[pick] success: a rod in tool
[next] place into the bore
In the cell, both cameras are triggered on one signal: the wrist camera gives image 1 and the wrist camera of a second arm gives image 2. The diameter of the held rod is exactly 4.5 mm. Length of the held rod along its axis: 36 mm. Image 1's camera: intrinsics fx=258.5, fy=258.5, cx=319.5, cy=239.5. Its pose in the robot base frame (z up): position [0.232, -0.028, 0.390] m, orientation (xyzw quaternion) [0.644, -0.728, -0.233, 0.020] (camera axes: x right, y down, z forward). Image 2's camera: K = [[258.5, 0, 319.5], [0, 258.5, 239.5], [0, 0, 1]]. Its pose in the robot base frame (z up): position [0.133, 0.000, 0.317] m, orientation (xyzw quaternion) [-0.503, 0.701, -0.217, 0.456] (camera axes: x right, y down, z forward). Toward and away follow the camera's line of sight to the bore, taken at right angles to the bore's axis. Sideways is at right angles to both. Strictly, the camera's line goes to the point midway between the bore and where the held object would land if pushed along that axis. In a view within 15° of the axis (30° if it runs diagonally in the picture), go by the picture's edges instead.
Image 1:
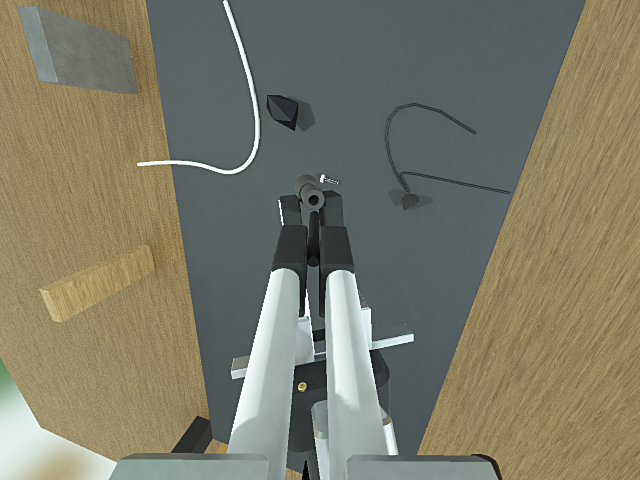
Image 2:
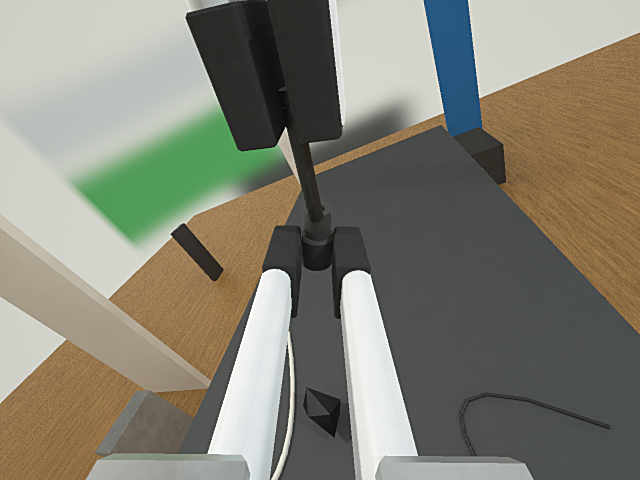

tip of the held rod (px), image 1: (314, 215)
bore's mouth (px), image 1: (314, 200)
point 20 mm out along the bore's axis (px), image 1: (322, 217)
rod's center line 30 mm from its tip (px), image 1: (313, 252)
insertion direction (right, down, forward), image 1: [-0.19, -0.44, 0.88]
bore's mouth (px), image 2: (317, 208)
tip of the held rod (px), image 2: (316, 218)
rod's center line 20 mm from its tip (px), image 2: (302, 157)
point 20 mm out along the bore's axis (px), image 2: (318, 147)
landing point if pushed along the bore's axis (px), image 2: (316, 220)
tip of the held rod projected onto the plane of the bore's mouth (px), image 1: (314, 214)
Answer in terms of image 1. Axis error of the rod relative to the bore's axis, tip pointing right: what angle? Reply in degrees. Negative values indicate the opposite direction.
+11
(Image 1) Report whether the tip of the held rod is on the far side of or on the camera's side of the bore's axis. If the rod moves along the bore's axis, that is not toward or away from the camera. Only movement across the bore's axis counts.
far side
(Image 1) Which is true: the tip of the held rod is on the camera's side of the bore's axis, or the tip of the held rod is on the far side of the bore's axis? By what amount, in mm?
far side, 6.2 mm
